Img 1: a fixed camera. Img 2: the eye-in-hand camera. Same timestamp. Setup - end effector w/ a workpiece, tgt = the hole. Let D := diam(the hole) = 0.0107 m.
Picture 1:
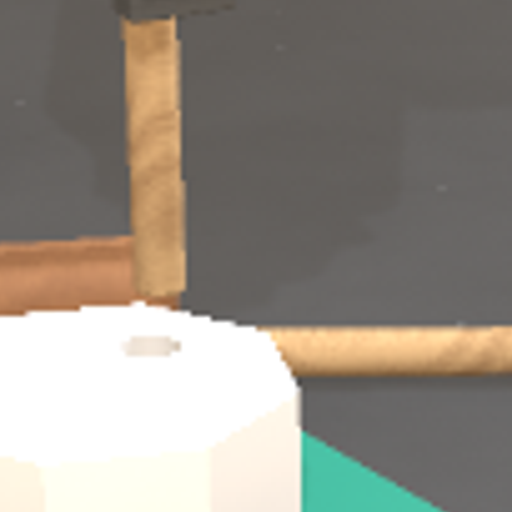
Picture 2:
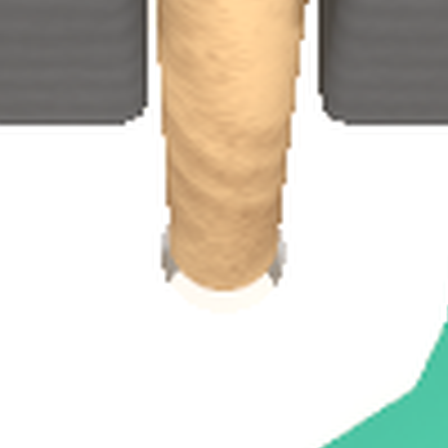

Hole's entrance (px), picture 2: x=223, y=252
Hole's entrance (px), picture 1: x=149, y=346
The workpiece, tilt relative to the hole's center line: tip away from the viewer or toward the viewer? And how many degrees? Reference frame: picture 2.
0°
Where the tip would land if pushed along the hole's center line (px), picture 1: x=162, y=344
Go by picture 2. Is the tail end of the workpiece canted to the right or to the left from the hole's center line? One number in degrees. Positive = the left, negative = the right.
0
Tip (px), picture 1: x=160, y=289
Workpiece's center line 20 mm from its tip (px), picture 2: x=226, y=150
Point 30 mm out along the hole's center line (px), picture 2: x=227, y=119
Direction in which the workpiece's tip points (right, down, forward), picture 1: [0.03, 0.95, 0.30]
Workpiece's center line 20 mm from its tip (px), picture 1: x=155, y=175
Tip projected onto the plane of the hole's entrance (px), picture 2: x=222, y=276
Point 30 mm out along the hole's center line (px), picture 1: x=143, y=176
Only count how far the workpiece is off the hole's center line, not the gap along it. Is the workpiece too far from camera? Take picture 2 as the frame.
No
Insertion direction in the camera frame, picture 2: [0.00, 0.31, 0.95]
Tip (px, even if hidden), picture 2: x=223, y=240
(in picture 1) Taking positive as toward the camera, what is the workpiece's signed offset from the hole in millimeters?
-0.7 mm
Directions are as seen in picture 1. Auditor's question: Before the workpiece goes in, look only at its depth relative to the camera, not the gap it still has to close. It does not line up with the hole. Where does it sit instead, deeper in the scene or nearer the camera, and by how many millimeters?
Deeper in the scene, 0.7 mm
